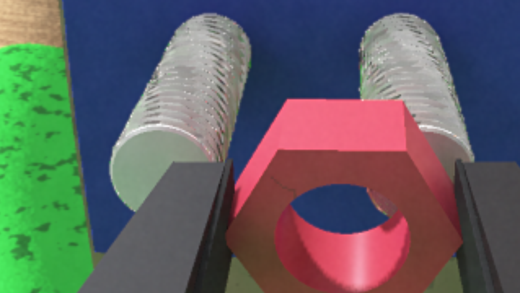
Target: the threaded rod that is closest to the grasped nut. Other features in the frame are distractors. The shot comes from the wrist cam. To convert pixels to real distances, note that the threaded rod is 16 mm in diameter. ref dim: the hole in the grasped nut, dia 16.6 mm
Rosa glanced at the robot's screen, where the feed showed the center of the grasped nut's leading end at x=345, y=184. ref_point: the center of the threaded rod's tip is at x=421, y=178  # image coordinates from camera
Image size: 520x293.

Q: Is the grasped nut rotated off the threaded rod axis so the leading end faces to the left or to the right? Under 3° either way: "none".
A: none
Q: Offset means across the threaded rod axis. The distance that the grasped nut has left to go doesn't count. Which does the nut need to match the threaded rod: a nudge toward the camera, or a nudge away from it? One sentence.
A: It needs a nudge away from the camera.
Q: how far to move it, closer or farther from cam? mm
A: farther, 1.2 mm
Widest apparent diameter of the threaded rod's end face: 105 px
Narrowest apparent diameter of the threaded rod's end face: 91 px
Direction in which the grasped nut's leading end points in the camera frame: [0.03, -0.38, 0.93]
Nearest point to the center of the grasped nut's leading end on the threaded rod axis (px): x=422, y=185
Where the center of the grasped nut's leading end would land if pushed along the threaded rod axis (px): x=345, y=177
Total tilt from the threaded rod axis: 3°
